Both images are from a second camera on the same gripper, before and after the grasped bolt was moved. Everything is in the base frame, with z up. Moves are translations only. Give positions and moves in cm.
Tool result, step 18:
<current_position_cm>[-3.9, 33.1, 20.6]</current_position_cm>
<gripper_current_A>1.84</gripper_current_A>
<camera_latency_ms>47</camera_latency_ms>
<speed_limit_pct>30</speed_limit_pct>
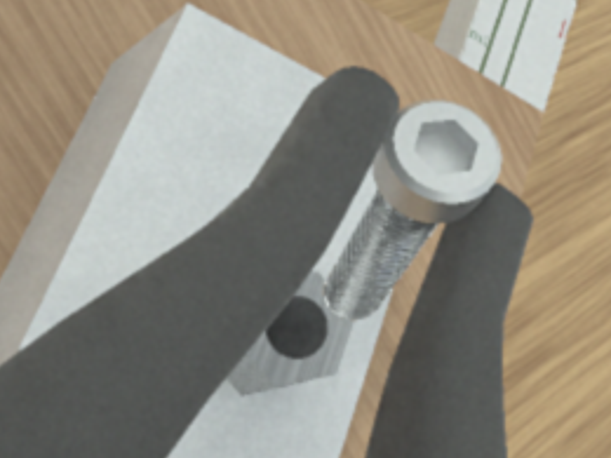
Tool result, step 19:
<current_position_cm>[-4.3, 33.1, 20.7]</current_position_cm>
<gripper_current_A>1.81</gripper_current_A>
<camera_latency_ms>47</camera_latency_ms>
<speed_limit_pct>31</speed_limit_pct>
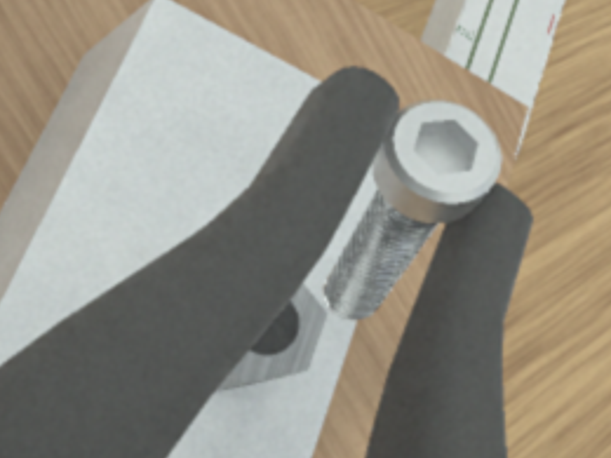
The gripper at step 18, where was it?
[-3.9, 33.1, 20.6]
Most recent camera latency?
47 ms
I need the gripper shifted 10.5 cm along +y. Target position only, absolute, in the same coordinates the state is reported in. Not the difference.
[-4.3, 43.6, 20.7]
